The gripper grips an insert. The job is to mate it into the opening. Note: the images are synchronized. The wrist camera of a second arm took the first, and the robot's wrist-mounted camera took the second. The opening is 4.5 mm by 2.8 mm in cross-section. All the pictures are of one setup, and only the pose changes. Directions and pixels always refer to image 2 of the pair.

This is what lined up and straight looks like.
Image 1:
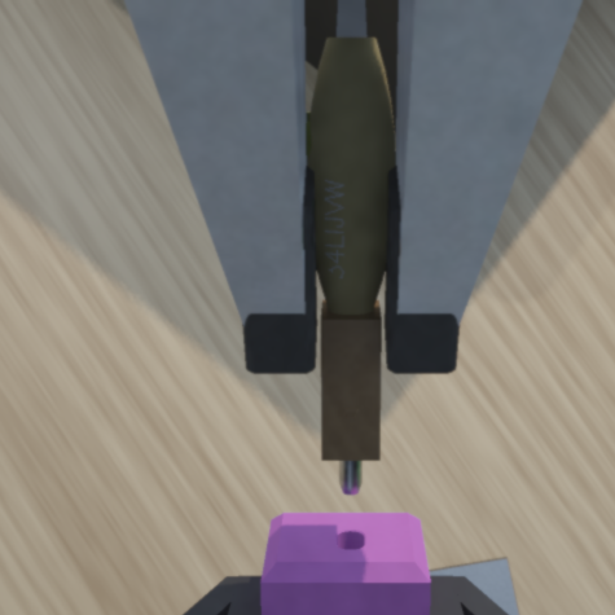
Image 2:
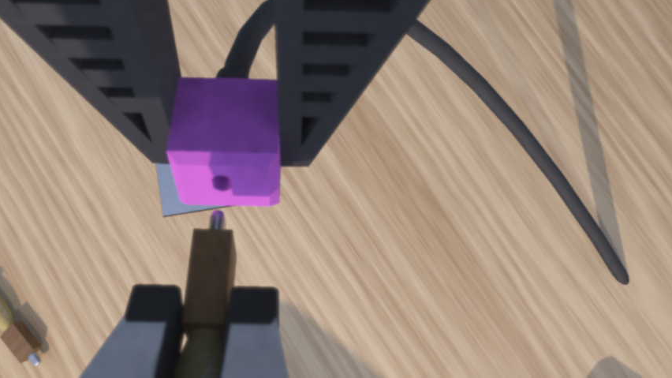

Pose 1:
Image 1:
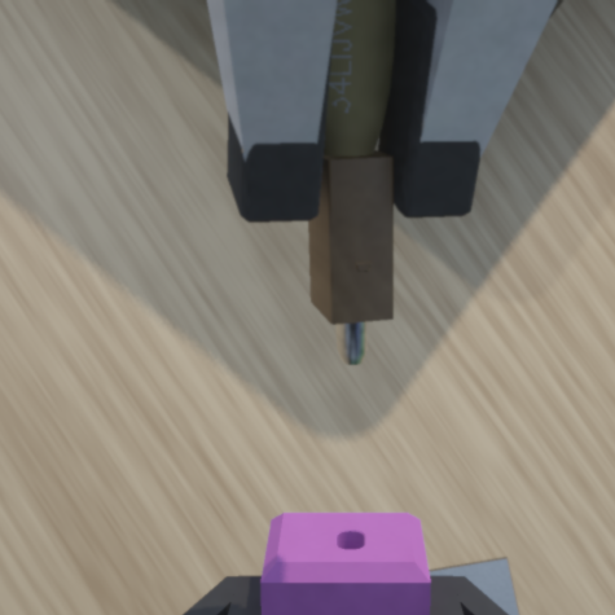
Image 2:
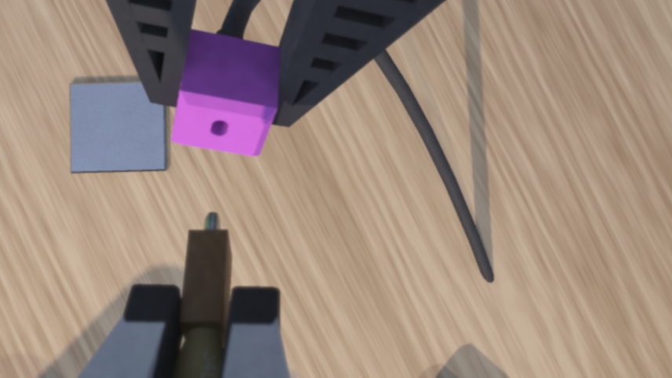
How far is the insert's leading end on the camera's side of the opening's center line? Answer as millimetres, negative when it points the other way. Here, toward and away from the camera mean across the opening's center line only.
+4.8

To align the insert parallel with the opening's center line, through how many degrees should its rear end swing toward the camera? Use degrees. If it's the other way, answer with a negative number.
-2

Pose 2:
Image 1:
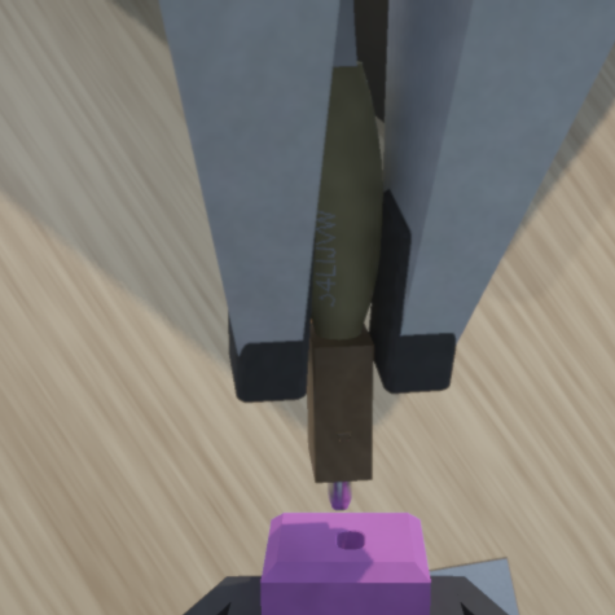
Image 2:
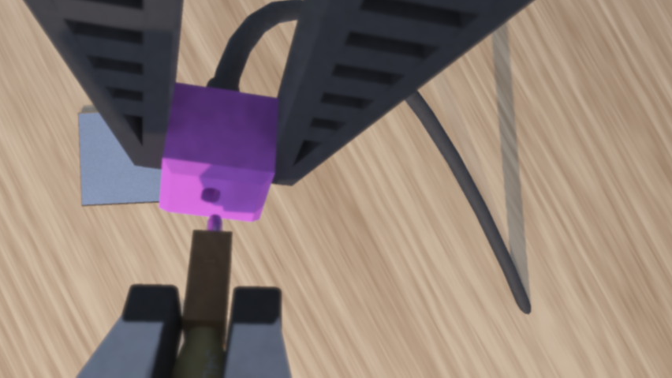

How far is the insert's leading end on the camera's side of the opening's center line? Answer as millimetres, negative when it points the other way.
-0.8

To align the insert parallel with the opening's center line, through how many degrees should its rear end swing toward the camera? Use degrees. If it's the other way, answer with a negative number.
-5

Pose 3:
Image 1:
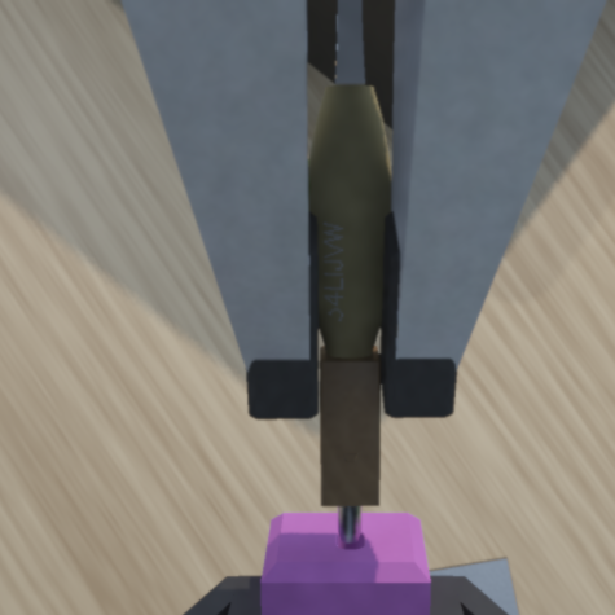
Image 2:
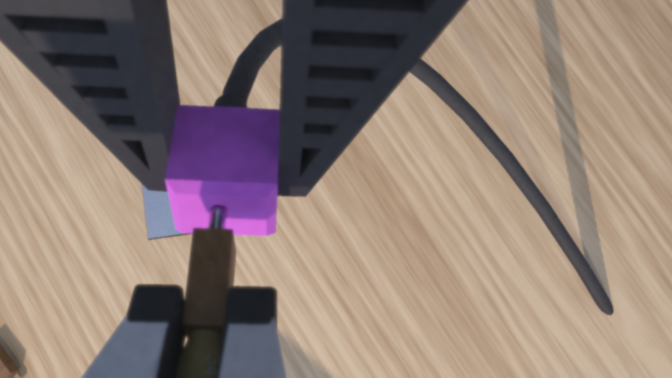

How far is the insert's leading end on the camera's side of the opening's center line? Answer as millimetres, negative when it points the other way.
+2.9

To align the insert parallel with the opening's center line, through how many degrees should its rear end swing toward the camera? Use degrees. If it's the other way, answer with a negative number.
+5
